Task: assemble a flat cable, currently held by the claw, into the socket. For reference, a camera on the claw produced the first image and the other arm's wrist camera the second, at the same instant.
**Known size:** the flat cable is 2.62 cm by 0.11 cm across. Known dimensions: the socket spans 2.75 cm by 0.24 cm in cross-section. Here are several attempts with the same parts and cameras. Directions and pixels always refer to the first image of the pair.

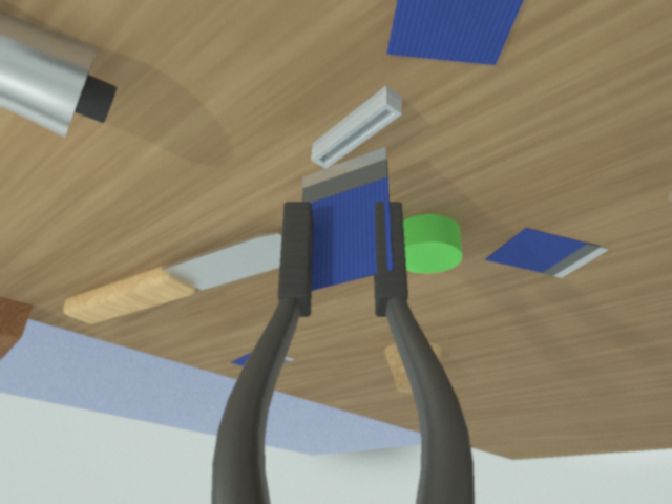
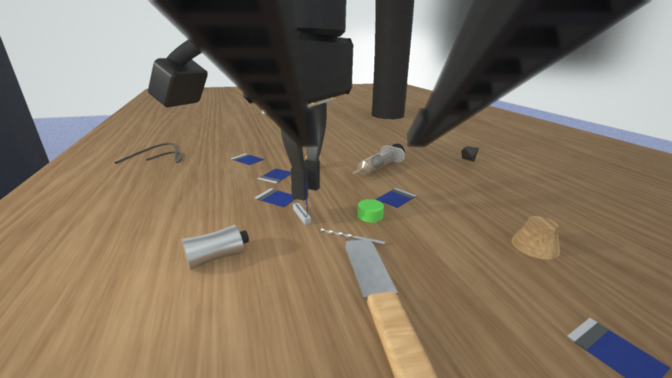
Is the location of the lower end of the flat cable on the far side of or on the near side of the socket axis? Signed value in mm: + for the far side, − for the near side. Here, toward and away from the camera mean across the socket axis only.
6.8
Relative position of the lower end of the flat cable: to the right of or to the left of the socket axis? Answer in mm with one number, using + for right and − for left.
-2.5
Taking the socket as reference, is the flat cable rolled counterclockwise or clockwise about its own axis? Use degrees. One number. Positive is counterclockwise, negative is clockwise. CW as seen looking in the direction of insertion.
-20
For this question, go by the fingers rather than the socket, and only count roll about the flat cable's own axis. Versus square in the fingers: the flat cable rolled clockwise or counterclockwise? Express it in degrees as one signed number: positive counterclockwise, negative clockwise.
30
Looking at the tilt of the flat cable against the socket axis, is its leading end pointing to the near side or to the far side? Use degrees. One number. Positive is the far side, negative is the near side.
1
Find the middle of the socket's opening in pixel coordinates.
[353, 138]

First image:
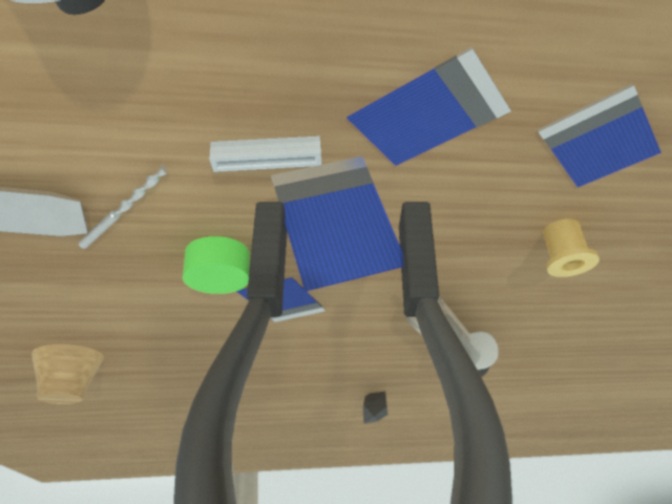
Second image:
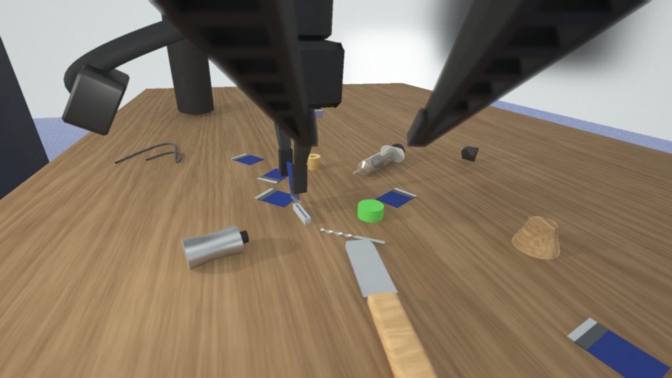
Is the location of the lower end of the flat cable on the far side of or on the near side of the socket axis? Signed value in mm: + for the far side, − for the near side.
-1.5
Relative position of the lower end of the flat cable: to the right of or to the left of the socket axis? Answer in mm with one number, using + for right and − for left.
14.1
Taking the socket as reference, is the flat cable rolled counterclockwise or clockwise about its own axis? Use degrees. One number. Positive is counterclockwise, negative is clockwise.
-2
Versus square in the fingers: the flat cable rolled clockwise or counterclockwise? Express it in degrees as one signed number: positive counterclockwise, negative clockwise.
-2
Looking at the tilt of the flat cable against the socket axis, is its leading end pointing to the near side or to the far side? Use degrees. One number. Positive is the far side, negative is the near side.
2
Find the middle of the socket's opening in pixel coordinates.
[266, 162]
